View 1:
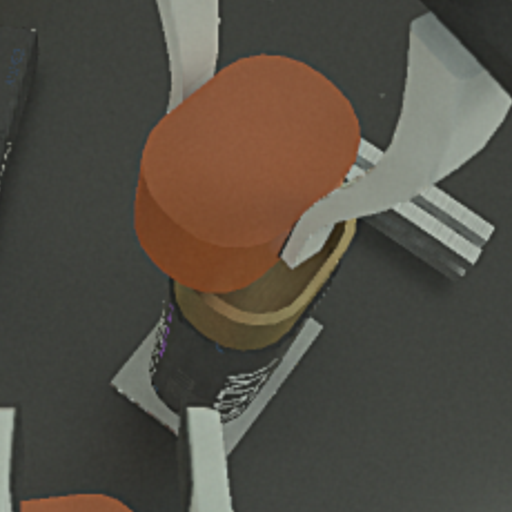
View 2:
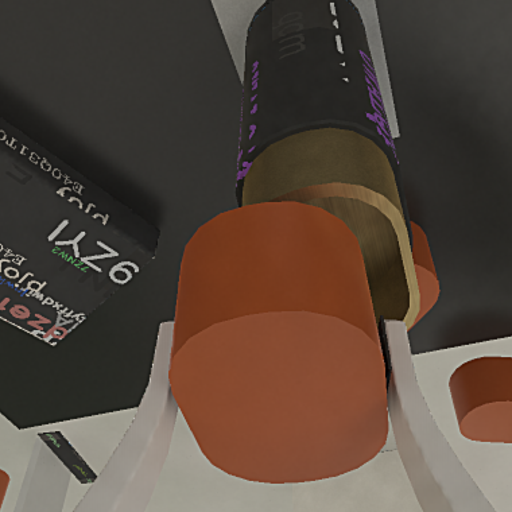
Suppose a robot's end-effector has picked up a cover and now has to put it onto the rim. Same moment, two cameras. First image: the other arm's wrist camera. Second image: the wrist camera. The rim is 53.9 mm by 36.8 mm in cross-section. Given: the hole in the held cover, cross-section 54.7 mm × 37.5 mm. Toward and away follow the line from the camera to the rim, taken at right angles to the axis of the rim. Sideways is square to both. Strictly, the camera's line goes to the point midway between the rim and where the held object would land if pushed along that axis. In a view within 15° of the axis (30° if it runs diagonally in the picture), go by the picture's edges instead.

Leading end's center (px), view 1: (233, 200)
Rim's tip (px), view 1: (270, 234)
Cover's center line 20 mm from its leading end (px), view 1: (247, 166)
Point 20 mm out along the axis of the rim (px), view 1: (284, 201)
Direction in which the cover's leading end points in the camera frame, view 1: [-0.02, 0.21, 0.98]
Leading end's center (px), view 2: (279, 303)
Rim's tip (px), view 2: (333, 282)
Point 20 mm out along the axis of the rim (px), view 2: (340, 348)
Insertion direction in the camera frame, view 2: [0.00, -0.74, 0.67]
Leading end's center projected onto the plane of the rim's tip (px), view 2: (279, 293)
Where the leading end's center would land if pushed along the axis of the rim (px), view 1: (232, 205)
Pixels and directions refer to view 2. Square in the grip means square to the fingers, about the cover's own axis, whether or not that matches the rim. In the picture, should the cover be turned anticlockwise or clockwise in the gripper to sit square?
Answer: clockwise
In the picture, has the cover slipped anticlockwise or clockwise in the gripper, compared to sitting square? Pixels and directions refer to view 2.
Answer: anticlockwise
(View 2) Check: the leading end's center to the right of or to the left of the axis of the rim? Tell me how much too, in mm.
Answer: 13 mm left
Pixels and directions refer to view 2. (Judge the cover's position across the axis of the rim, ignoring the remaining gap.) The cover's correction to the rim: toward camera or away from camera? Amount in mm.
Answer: Toward camera, 3 mm.
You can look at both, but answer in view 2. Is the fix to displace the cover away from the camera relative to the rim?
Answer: No
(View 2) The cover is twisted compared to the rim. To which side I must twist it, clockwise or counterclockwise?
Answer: Counterclockwise
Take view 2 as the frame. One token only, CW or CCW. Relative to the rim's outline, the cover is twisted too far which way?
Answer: CW
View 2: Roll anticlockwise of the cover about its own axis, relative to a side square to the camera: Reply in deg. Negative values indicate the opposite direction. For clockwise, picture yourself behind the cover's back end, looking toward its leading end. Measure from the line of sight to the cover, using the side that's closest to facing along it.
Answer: 7
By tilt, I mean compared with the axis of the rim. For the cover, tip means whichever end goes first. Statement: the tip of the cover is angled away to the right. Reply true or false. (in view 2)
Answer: false
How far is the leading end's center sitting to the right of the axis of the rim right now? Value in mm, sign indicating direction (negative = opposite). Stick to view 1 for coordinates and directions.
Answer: -12
